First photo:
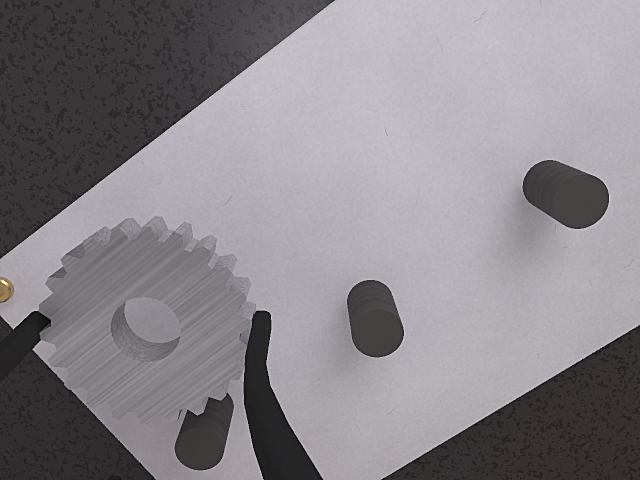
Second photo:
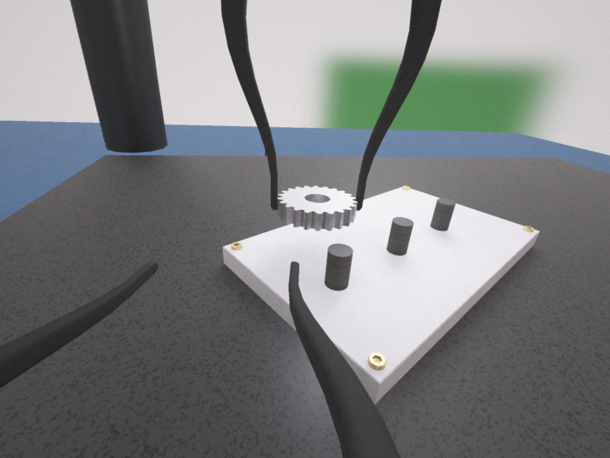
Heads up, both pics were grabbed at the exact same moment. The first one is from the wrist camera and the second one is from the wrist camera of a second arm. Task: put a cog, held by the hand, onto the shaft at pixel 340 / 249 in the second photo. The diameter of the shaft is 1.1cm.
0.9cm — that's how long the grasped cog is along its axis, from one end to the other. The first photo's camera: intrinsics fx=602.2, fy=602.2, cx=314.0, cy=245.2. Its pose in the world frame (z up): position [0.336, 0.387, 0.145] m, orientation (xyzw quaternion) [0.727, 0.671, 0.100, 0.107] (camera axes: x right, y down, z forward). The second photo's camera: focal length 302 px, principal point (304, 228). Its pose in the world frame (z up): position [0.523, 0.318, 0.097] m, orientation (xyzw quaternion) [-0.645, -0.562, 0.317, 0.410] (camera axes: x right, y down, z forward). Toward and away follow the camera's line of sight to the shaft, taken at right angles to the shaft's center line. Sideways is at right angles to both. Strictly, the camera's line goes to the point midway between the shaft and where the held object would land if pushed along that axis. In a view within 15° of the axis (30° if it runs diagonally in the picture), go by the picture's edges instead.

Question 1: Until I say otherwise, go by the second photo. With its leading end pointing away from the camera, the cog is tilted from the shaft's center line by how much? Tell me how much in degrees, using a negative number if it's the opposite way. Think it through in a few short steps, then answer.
Leading end at (316, 214)
10 mm back along its center line: (317, 196)
If it were straight, that would be at (317, 196)
The difference has a component of 0.2 px further from the camera
At about 0.72 px/mm, that's 0.2 / 0.72 = 0.3 mm
Its rear end leans asin(0.3 / 10) = 2° that way, so its leading end points nearer to the camera
Answer: -2

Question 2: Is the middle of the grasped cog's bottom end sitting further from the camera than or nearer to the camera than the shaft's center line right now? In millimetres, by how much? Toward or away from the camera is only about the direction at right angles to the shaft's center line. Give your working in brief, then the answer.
The second photo: leading end at (316, 214), shaft at (340, 249)
The first photo: leading end at (157, 313), shaft at (199, 449)
Let g be the gap along the axis, d the offset away from the second photo's camera, and s the offset to the right in the second photo
s ≈ -13.0 mm
In the second photo it looks 16.9 mm out along the axis: 0.86 g + 0.51 d + 0.03 s = 16.9
In the first photo it looks -23.4 mm out along the axis: 0.6 g - 0.8 d - 0.08 s = -23.4
Solving: g = 1.4 mm, d = 31.6 mm
Answer: 31.6 mm further

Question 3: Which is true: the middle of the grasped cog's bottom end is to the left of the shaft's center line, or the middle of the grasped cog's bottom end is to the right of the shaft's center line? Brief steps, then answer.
Leading end at (316, 214), shaft at (340, 249)
Gap along the axis ≈ 1.3 mm
Pushed straight on, it lands at (316, 216)
Its miss has a component of 27.3 px to the left
Scale that way ≈ 2.09 px/mm
Offset = 27.3 / 2.09 = 13.1 mm
Answer: left

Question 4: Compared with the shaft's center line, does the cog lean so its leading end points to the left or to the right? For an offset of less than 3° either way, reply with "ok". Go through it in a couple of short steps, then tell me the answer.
Leading end at (316, 214)
10 mm back along its center line: (317, 196)
If it were straight, that would be at (317, 196)
The difference has a component of 0.1 px to the left
At about 1.96 px/mm, that's 0.1 / 1.96 = 0.1 mm
Its rear end leans asin(0.1 / 10) = 1° that way, so its leading end points to the right
Answer: ok

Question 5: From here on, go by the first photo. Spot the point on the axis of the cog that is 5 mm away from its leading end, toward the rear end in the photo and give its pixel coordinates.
(150, 322)

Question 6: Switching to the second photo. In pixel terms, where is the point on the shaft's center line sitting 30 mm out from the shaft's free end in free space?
(348, 183)

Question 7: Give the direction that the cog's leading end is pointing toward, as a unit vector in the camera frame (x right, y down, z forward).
[-0.05, 0.90, 0.43]

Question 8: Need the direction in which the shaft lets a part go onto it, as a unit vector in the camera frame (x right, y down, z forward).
[-0.05, 0.89, 0.46]

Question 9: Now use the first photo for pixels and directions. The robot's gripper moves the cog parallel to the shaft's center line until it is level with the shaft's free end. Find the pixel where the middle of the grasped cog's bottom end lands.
(158, 310)

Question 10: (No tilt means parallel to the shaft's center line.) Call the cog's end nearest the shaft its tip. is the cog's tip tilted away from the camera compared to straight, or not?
yes

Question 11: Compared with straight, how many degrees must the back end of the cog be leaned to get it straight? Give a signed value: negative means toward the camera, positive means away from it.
+2°

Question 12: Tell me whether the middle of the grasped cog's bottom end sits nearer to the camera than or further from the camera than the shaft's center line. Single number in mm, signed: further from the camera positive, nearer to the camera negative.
-28.2
